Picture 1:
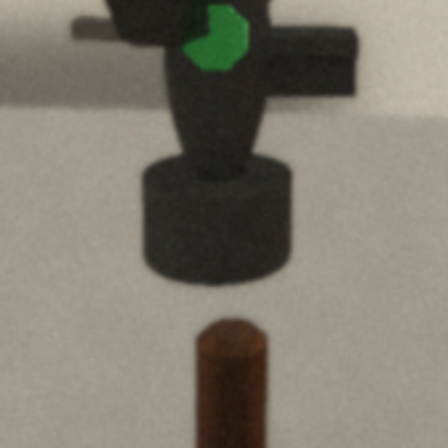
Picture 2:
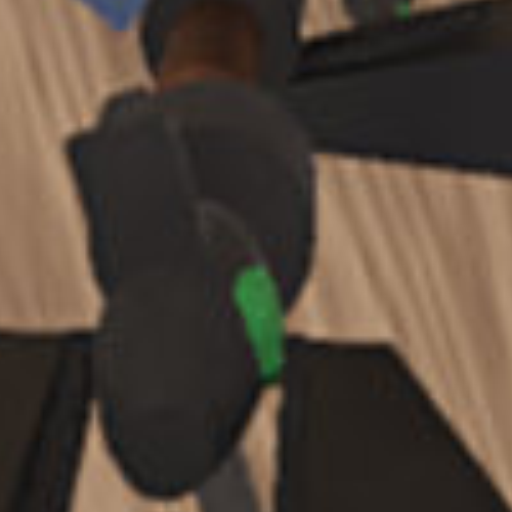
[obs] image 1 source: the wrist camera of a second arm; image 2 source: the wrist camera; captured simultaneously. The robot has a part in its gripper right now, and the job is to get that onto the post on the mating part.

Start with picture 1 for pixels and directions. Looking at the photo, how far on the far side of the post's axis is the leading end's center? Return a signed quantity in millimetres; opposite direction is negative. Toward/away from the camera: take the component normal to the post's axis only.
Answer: -2
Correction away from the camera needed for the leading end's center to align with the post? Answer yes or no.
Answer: yes
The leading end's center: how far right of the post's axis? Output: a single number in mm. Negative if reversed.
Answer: -2
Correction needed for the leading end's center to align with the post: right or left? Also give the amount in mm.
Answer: right, 2 mm
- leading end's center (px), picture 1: (217, 255)
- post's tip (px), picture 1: (232, 328)
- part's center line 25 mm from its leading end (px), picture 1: (217, 41)
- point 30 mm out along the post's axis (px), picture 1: (234, 80)
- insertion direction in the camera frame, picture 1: [-0.02, 0.98, 0.19]
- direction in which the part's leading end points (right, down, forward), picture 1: [-0.02, 0.98, 0.22]
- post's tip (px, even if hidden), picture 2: (196, 121)
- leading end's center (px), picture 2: (211, 184)
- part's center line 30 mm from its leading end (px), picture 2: (177, 382)
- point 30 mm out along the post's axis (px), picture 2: (151, 292)
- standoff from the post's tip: 10 mm
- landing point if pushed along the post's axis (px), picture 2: (222, 134)
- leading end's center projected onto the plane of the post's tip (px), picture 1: (217, 335)
